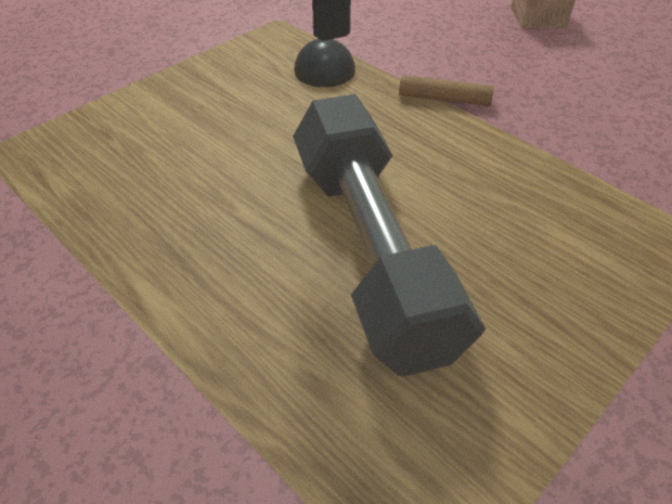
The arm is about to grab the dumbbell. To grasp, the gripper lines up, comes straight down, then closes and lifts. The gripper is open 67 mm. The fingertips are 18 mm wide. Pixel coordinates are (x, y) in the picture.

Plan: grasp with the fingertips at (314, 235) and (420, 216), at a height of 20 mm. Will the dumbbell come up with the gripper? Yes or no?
Yes
